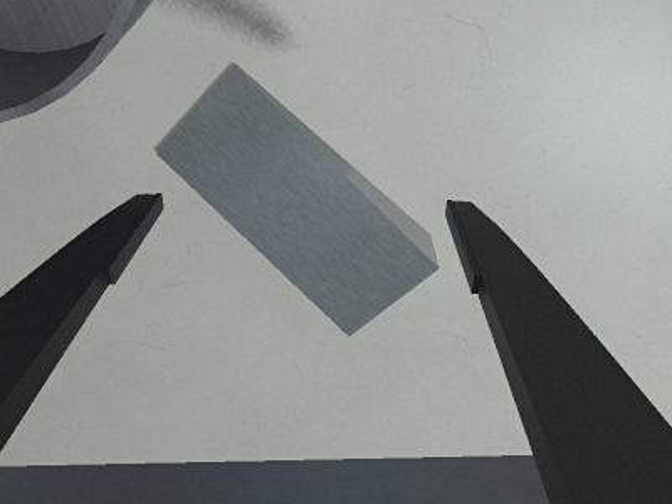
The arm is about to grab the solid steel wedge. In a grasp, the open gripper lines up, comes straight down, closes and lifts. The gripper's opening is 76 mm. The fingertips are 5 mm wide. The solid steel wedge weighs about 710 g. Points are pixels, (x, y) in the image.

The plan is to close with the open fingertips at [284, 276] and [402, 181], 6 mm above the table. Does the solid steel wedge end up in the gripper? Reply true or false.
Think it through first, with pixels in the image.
Way in: clear.
The fingers overlap it by 13 mm from their tips.
Width at the pads: 54 mm
Once gripped, the pads press on it head-on.
Weight: about 710 g
Center of mass: [322, 224], 9 mm horizontally from the middle of where it's gripped
The pads can hold that.
Answer: true
